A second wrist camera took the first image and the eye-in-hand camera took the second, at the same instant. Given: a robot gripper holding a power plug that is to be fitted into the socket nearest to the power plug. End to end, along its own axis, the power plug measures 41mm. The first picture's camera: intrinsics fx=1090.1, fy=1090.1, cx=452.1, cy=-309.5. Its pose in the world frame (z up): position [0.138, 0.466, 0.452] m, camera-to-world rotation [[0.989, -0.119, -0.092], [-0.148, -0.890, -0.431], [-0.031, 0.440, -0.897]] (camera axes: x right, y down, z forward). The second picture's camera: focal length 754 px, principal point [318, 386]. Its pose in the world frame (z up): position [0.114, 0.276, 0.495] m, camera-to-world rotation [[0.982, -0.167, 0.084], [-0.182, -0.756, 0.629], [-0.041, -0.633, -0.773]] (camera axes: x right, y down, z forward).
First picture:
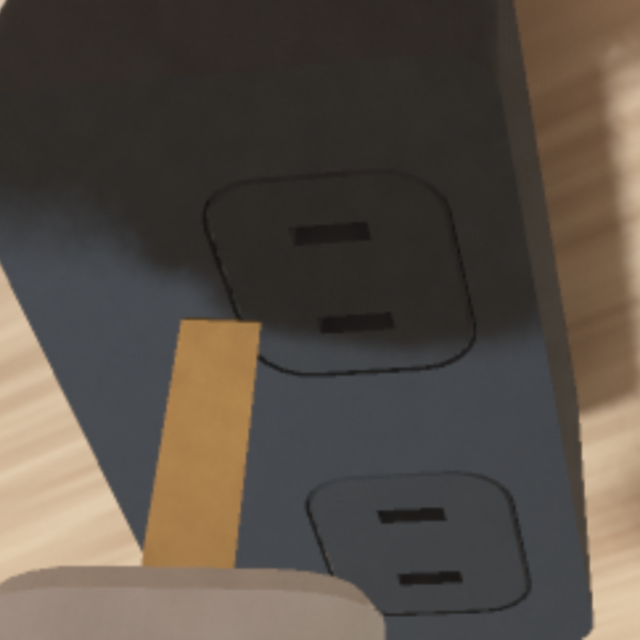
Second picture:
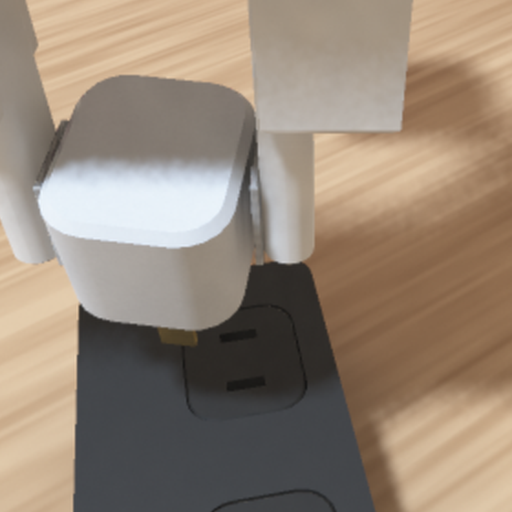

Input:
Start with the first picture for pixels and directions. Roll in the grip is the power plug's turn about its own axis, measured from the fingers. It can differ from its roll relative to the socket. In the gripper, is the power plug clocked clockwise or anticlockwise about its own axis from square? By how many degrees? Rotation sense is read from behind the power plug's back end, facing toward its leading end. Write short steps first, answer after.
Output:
Across its leading end, its midline runs from [180, 354] to [256, 357]
Square in the fingers, that would run from [181, 356] to [256, 355]
So it's rolled about 7° clockwise
=> clockwise, 7°

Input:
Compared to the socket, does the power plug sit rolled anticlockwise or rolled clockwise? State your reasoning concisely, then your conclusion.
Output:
Across its leading end, its midline runs from [180, 354] to [256, 357]
Matched to the socket, that would run from [182, 359] to [255, 352]
So it's rolled about 18° clockwise
=> clockwise

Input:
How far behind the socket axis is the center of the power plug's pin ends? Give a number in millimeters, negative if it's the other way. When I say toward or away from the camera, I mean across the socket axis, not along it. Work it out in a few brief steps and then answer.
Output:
The first picture: leading end at [218, 355], socket at [343, 279]
The second picture: leading end at [187, 314], socket at [241, 359]
Let g be the gap along the axis, d the offset away from the first picture's camera, and s the offset to the right in the first picture
s ≈ -9.7 mm
In the first picture it looks 6.6 mm out along the axis: 0.82 g + 0.57 d + 0.03 s = 6.6
In the second picture it looks 10.1 mm out along the axis: 0.67 g - 0.7 d - 0.25 s = 10.1
Solving: g = 9.6 mm, d = -1.8 mm
=> -1.8

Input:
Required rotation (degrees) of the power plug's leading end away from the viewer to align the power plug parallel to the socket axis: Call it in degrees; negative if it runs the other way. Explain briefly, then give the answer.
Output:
Leading end at [218, 355]
10 mm back along its center line: [199, 496]
If it were straight, that would be at [189, 485]
The difference has a component of 11.8 px away from the viewer
At about 7.38 px/mm, that's 11.8 / 7.38 = 1.6 mm
Its back end leans asin(1.6 / 10) = 9° that way, so its leading end points toward the viewer
=> 9

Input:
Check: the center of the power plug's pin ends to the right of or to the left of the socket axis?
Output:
left

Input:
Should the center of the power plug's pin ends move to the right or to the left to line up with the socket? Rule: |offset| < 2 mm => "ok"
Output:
right

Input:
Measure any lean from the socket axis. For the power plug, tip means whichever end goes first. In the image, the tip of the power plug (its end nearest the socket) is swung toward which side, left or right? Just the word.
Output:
left

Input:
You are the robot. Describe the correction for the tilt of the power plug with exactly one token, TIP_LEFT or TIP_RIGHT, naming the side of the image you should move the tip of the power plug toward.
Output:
TIP_RIGHT

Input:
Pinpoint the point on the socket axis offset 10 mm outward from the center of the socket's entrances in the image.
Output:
[329, 388]

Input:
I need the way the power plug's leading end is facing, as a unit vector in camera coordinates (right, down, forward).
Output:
[-0.03, -0.59, 0.81]

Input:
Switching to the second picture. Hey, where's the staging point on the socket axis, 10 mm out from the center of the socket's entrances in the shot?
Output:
[235, 323]

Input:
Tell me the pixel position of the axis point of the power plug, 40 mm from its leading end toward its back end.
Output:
[150, 151]

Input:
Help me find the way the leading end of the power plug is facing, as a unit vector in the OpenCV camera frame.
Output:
[-0.02, 0.49, 0.87]

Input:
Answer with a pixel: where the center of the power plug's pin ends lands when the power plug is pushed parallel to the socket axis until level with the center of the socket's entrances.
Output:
[195, 348]

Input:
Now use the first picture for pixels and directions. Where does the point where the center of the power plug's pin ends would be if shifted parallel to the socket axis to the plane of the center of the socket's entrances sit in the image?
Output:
[242, 252]

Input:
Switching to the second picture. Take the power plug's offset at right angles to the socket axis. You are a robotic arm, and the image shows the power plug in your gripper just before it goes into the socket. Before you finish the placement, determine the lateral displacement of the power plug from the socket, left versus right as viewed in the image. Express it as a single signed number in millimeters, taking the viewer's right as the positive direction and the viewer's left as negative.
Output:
-8.3 mm

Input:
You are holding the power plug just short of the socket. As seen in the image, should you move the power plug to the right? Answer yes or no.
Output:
Yes
